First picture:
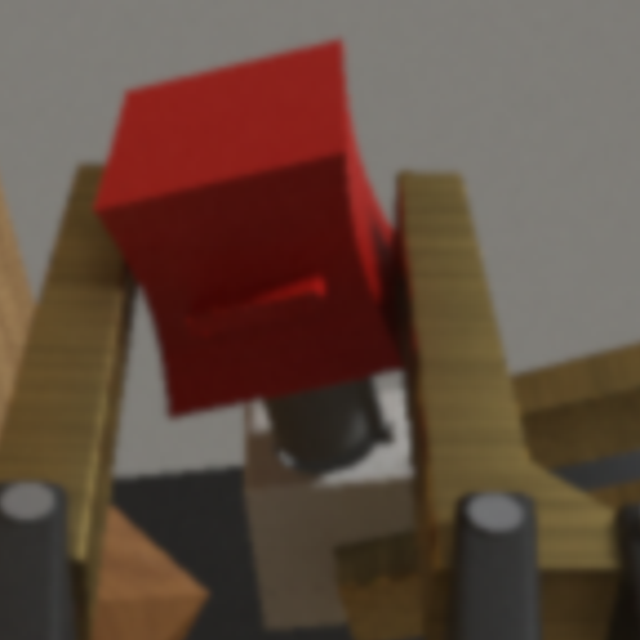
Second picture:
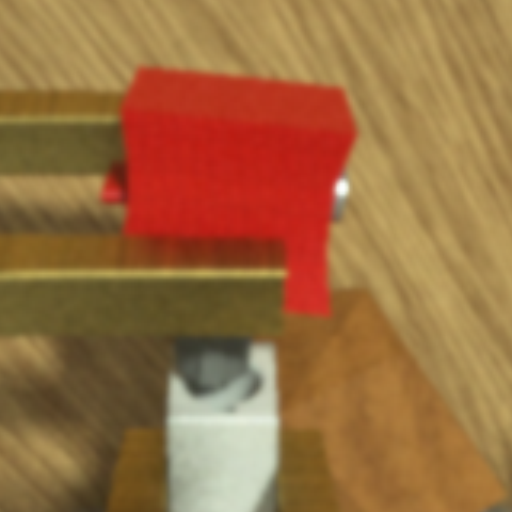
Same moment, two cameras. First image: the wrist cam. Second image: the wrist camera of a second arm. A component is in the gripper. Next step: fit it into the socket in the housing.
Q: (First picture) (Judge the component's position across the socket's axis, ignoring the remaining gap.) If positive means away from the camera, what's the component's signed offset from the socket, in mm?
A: -1.7 mm

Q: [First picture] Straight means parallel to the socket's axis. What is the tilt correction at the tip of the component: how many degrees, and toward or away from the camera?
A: 6° away from the camera

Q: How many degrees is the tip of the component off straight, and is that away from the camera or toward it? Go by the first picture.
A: 6°, toward the camera

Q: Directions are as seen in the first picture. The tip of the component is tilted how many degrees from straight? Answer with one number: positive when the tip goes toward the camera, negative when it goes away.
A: +6°

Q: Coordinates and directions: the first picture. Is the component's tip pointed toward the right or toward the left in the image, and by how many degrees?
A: Toward the right, 9°
